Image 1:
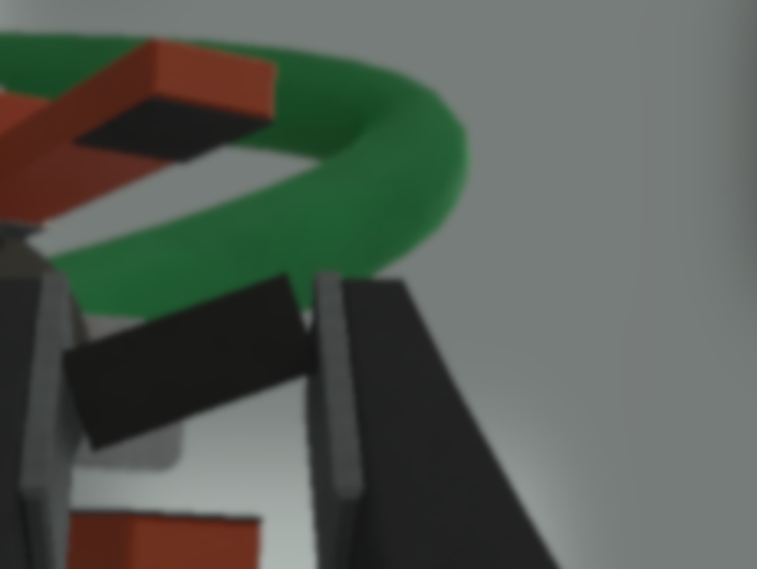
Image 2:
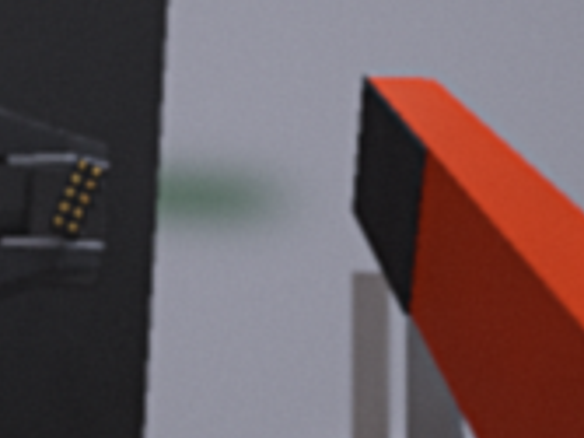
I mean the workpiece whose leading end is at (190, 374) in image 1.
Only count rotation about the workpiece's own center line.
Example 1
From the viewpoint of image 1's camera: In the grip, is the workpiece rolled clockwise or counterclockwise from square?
counterclockwise
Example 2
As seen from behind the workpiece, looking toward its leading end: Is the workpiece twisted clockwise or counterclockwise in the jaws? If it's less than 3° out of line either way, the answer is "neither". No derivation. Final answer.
counterclockwise
